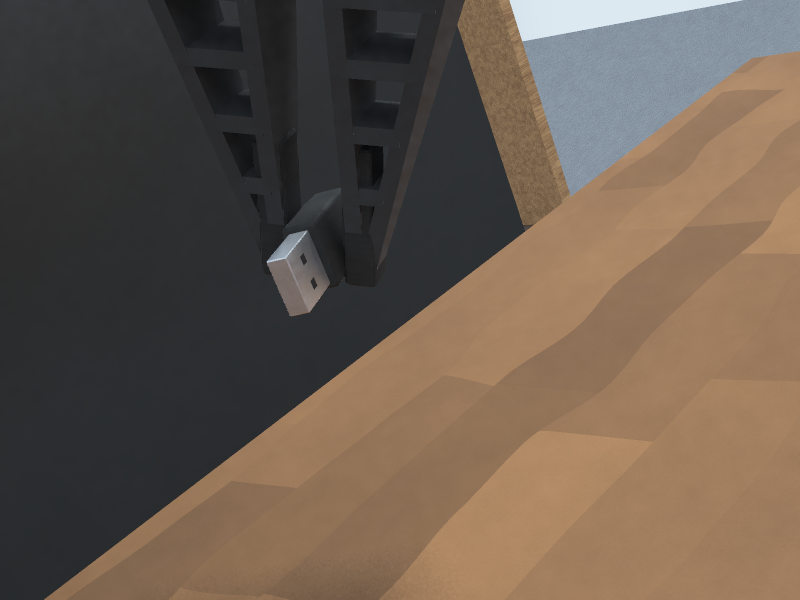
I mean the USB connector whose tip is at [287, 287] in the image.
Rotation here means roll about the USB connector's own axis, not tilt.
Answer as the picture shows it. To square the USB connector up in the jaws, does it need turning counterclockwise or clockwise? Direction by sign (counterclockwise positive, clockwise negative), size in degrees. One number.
-20
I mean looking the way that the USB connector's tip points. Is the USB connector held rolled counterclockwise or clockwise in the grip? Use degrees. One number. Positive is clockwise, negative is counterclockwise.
20
